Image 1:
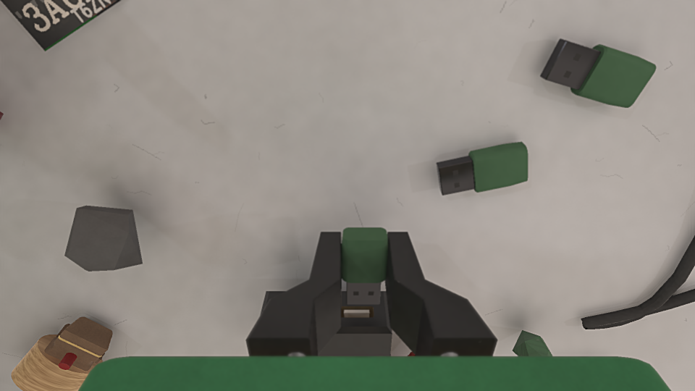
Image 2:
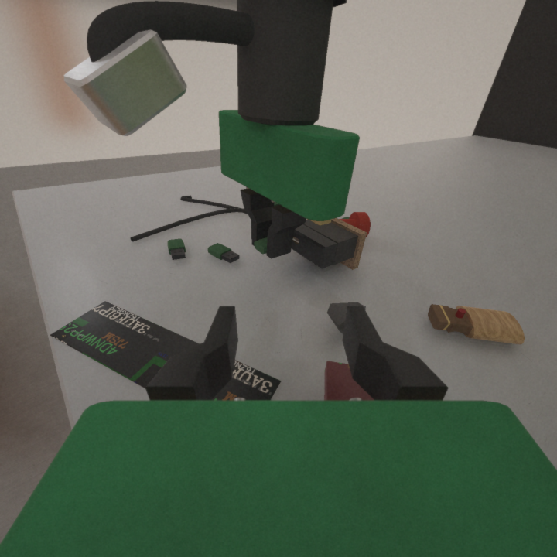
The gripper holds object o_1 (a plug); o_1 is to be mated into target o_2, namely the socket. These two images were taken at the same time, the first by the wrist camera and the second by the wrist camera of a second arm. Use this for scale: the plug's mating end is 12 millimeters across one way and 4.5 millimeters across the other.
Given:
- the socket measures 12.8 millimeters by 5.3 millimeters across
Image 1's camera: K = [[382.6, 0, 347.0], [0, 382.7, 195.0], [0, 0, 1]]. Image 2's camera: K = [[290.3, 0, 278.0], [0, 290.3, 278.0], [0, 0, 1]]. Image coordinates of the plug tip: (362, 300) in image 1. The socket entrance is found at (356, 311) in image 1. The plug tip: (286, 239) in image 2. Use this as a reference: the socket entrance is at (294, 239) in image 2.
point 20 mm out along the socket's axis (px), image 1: (357, 271)
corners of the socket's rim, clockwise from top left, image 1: (339, 306), (373, 306), (374, 317), (339, 317)
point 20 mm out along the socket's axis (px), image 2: (276, 244)
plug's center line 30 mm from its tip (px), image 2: (259, 247)
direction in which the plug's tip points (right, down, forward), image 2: [0.79, -0.30, 0.53]
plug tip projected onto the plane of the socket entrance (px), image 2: (292, 237)
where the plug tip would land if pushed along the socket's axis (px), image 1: (362, 313)
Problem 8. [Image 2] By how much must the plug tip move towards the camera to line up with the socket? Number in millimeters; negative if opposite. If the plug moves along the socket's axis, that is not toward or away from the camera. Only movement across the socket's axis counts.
1.4
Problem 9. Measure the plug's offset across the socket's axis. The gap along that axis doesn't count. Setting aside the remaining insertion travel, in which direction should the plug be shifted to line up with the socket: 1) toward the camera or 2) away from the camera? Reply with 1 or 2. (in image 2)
1
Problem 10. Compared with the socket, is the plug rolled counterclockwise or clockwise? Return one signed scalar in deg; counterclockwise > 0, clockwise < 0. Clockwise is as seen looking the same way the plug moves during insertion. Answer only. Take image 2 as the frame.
0.0
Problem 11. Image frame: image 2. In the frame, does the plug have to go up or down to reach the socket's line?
It has to go down in the frame.
